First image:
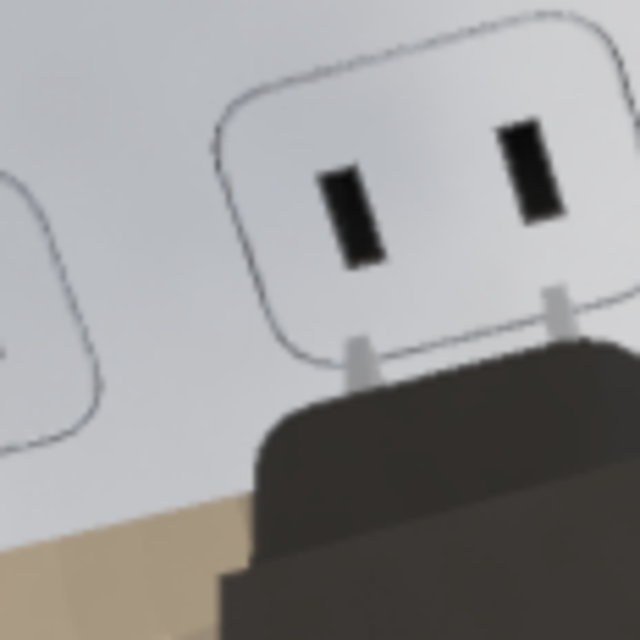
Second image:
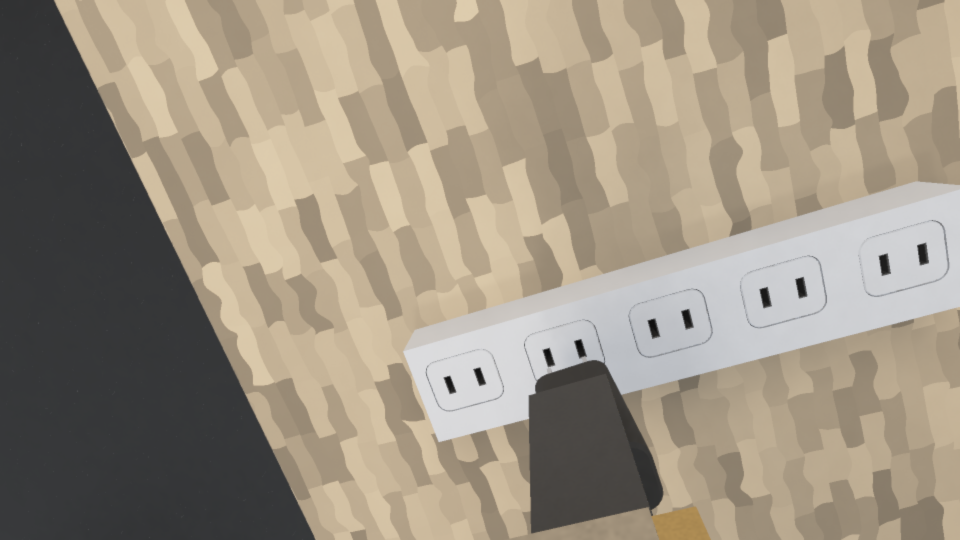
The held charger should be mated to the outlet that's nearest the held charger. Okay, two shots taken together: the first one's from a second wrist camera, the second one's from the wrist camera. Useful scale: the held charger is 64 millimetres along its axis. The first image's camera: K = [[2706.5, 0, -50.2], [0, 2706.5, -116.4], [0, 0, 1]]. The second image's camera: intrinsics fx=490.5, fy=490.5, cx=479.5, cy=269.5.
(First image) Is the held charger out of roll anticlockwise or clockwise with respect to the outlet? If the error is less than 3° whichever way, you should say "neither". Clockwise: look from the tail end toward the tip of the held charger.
neither

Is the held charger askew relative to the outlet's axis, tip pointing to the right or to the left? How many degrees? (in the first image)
2° right

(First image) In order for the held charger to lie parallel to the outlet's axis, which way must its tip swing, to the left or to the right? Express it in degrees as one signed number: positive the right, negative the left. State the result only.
-2

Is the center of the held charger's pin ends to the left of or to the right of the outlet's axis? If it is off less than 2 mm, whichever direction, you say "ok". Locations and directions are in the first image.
ok

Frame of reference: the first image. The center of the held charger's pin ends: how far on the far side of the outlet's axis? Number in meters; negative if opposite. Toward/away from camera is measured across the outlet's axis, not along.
0.0018

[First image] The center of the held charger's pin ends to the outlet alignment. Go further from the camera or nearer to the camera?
nearer
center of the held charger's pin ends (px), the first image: [467, 350]
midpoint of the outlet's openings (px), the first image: [440, 195]
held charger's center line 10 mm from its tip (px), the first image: [476, 436]
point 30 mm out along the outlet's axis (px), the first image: [476, 421]
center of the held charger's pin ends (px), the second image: [568, 370]
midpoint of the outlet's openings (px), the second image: [564, 353]
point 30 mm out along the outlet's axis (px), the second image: [573, 390]
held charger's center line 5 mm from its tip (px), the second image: [570, 376]
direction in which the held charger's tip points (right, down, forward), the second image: [0.04, -0.23, 0.97]
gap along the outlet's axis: 0.0185 m
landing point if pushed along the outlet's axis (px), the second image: [563, 349]
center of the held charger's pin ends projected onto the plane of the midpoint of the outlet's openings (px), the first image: [446, 218]
